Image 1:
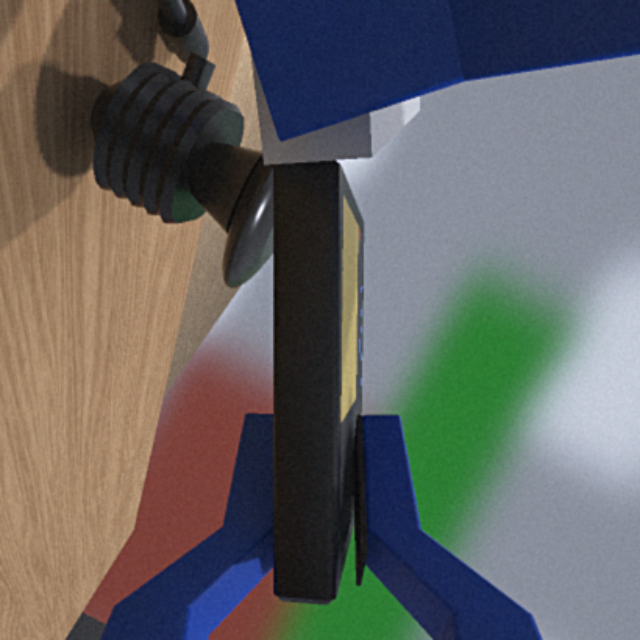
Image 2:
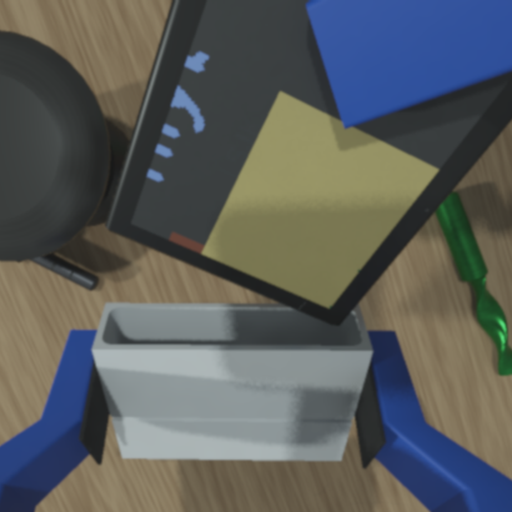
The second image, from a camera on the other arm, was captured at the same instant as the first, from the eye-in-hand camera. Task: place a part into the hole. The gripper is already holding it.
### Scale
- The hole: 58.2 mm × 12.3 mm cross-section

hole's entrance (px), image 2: (231, 325)
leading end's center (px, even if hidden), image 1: (328, 193)
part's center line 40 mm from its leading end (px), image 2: (318, 103)
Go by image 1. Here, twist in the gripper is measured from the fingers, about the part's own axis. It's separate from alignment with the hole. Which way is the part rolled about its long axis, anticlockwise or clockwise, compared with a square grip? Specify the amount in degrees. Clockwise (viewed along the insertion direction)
anticlockwise, 7.6 deg
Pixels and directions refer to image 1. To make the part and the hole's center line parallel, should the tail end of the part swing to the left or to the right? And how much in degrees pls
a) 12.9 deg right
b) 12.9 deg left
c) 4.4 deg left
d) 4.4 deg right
d
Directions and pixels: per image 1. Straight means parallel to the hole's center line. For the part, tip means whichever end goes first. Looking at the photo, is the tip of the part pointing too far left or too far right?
It's pointing too far right.
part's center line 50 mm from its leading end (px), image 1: (326, 450)
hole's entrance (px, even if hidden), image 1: (358, 131)
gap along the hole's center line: 11 mm
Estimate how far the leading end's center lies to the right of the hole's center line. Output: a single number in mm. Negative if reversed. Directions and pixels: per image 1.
-6
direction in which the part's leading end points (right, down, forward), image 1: [0.00, -1.00, -0.09]
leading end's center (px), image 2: (227, 270)
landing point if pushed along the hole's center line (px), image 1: (324, 133)
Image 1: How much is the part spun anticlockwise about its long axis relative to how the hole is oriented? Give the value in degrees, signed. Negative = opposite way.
-7.2
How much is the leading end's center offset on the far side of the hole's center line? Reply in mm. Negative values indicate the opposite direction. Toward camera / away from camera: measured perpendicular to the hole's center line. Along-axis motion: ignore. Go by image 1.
2
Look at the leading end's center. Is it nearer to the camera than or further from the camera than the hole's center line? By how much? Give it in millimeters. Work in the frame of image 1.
further, 2 mm
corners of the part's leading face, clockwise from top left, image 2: (120, 214), (330, 304), (332, 325), (109, 231)
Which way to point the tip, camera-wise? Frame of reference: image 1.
Toward the camera.
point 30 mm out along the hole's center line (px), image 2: (231, 211)
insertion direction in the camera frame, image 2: [0.02, 0.75, 0.66]
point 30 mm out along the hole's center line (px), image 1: (367, 289)
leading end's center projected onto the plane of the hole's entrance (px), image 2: (227, 306)
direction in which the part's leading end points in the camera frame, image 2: [-0.38, 0.68, 0.63]
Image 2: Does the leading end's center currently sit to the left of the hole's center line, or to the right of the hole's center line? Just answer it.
left
